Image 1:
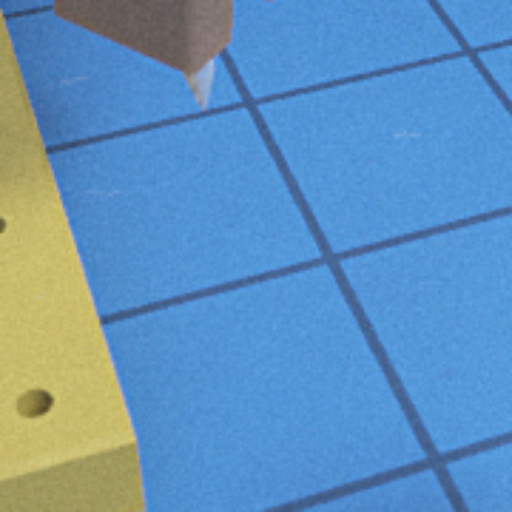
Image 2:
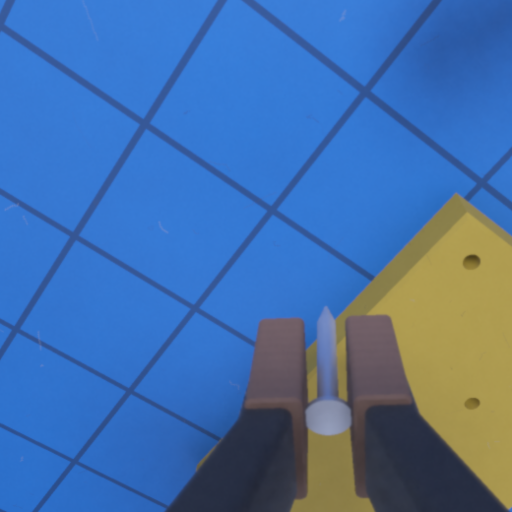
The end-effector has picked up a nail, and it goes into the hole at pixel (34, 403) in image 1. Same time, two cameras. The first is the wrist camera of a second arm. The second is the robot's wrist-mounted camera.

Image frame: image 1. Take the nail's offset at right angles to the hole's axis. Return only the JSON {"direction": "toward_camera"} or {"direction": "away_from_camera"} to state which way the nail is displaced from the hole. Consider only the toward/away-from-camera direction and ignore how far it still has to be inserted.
{"direction": "away_from_camera"}
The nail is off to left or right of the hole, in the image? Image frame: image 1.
Right
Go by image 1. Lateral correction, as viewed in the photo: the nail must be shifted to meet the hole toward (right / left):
Left
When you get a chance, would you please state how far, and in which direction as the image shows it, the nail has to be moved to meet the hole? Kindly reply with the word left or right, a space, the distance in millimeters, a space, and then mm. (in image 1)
left 25 mm
